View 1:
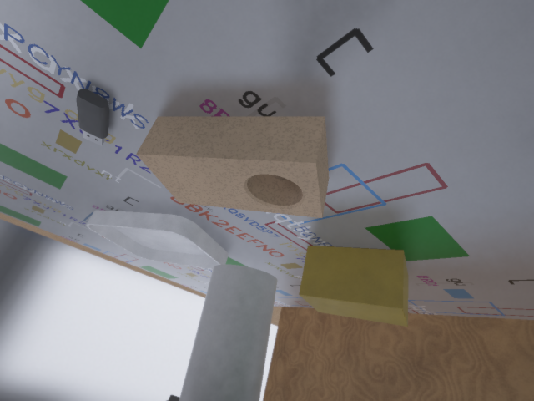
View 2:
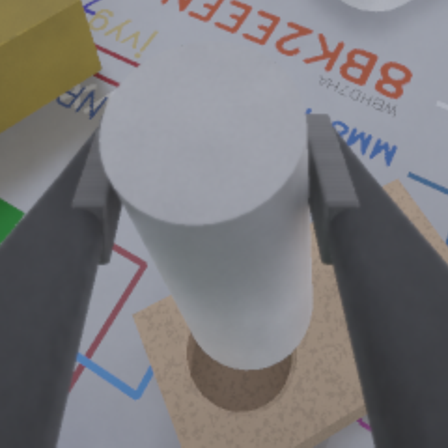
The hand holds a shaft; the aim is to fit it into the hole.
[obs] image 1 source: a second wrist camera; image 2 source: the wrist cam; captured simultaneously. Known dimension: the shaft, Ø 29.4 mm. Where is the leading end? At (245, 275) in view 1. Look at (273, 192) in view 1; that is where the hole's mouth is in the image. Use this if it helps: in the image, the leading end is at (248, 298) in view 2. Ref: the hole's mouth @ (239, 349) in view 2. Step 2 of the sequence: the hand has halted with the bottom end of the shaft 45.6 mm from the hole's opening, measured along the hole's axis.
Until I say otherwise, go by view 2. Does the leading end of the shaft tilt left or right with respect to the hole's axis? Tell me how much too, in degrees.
right, 4 degrees
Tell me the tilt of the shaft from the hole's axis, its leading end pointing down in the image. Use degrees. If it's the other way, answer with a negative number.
0
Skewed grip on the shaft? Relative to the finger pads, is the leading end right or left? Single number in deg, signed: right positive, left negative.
+7
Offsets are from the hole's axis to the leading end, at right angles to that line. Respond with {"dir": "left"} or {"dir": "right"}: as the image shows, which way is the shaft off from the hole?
{"dir": "right"}
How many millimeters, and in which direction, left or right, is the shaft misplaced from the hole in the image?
3 mm, right
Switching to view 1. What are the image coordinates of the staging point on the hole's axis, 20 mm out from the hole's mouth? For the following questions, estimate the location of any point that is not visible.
(264, 226)
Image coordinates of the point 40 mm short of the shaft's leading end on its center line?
(224, 377)
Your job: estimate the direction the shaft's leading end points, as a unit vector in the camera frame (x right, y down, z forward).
[0.17, -0.87, 0.47]
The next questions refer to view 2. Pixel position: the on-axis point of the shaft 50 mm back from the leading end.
(223, 206)
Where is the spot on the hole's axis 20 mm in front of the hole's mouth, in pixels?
(237, 329)
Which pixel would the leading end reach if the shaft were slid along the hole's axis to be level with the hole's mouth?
(249, 349)
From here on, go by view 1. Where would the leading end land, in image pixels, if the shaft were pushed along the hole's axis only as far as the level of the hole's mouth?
(268, 191)
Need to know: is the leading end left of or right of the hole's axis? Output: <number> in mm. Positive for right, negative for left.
-3
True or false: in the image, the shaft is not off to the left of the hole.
False
